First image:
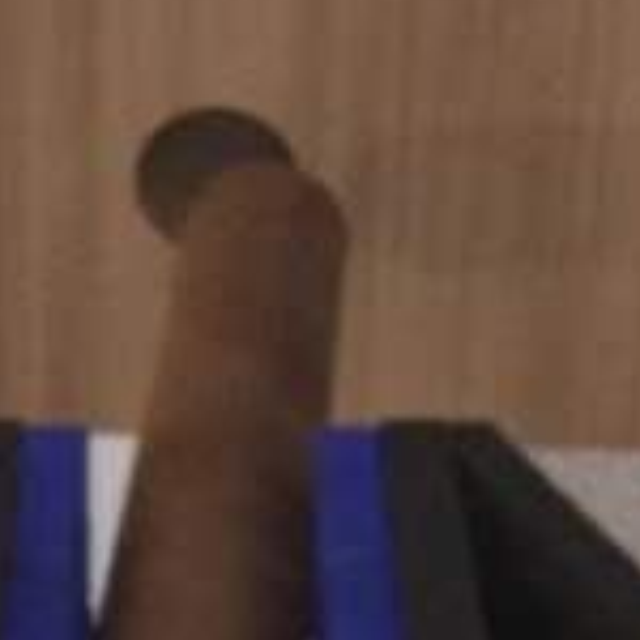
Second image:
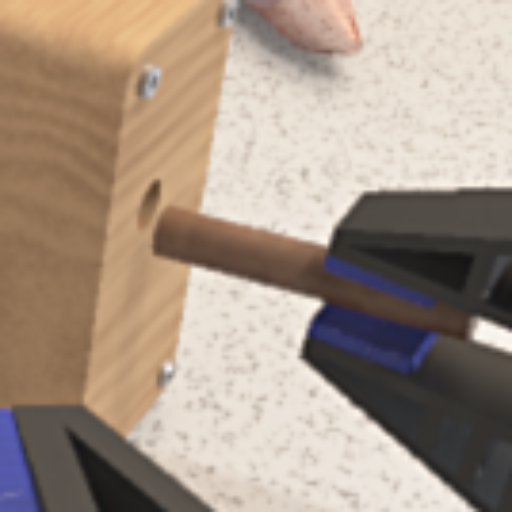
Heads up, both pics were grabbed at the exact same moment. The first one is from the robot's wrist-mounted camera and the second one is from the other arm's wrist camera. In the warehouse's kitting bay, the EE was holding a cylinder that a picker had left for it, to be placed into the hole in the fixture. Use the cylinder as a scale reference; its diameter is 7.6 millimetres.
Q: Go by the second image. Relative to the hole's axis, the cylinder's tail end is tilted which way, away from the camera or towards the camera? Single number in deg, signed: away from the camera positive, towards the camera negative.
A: -1
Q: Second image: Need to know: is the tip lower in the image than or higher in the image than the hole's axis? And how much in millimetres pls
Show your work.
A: Tip at (162, 230), hole at (149, 205)
Gap along the axis ≈ 3.0 mm
Pushed straight in, it lands at (143, 224)
Its miss has a component of 19.5 px down in the image
Scale that way ≈ 6.97 px/mm
Offset = 19.5 / 6.97 = 2.8 mm
=> Lower, 2.8 mm
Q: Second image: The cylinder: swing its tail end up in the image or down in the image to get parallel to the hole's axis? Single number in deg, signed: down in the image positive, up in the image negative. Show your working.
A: Tip at (162, 230)
30 mm back along its center line: (375, 287)
If it were straight, that would be at (371, 300)
The difference has a component of 14.2 px up in the image
At about 7.48 px/mm, that's 14.2 / 7.48 = 1.9 mm
Its tail end leans asin(1.9 / 30) = 4° that way, so its tip points down in the image
=> +4
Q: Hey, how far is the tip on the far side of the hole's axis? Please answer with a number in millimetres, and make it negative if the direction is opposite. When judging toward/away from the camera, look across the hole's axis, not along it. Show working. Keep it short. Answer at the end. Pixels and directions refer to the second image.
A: The second image: tip at (162, 230), hole at (149, 205)
The first image: tip at (268, 236), hole at (216, 181)
Let g be the gap along the axis, d the offset away from the second image's camera, and s the offset downward in the second image
s ≈ 2.8 mm
In the second image it looks 2.9 mm out along the axis: 0.95 g + 0.3 d = 2.9
In the first image it looks 2.4 mm out along the axis: 0.46 g - 0.77 d + 0.44 s = 2.4
Solving: g = 3.0 mm, d = 0.3 mm
=> +0.3
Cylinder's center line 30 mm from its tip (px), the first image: (205, 614)
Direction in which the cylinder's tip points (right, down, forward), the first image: [0.10, -0.43, 0.90]
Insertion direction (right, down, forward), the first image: [0.04, -0.45, 0.89]
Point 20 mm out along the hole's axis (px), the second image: (284, 250)
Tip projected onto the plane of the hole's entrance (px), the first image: (268, 206)
